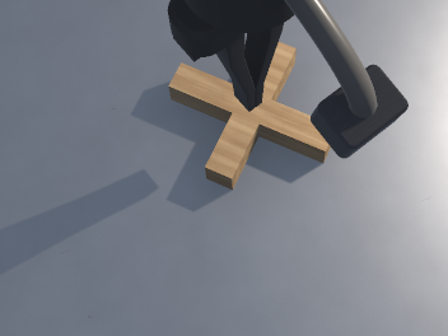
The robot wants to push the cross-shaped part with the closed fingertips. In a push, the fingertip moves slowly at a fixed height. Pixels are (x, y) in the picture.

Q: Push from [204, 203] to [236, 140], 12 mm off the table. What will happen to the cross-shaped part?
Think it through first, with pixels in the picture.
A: In the picture, it goes mostly up.
The center of mass is at [251, 112].
The push's line passes through the center of mass.
Pushing up, through the center of mass, slides it with almost no turn.
Answer: It slides along with almost no turn.
